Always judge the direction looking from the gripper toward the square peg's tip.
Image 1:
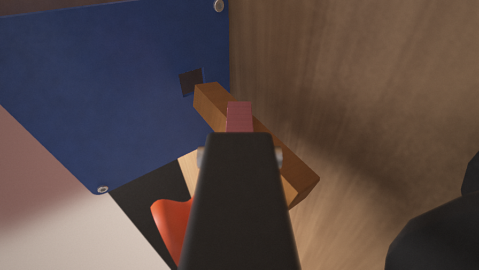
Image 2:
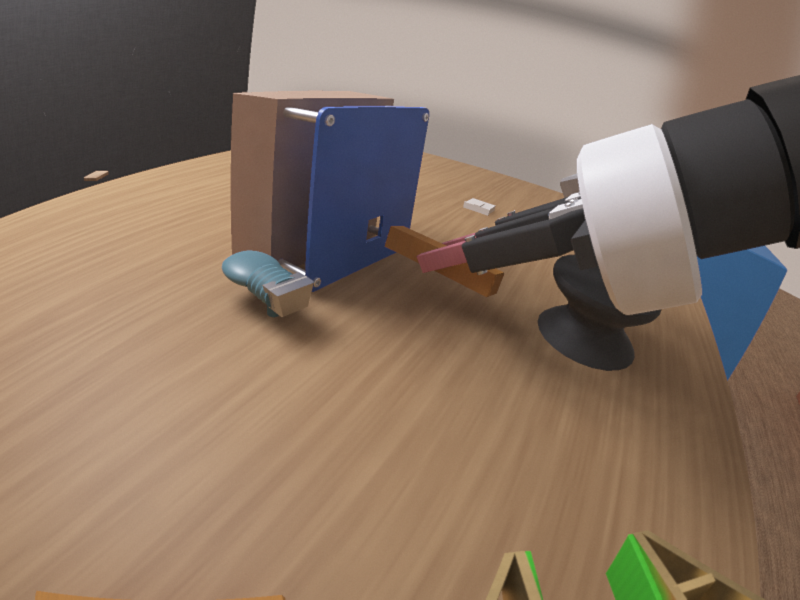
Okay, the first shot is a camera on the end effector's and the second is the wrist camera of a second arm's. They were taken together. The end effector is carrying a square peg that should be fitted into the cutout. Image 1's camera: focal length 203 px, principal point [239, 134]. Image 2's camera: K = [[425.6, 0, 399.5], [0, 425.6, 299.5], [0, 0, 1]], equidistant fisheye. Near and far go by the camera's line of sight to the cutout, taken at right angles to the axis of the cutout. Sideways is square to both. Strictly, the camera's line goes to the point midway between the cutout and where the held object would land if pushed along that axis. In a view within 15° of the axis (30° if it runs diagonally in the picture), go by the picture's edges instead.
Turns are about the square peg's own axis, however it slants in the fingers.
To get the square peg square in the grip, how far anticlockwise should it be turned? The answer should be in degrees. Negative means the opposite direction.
+13
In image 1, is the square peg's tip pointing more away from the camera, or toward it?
Away
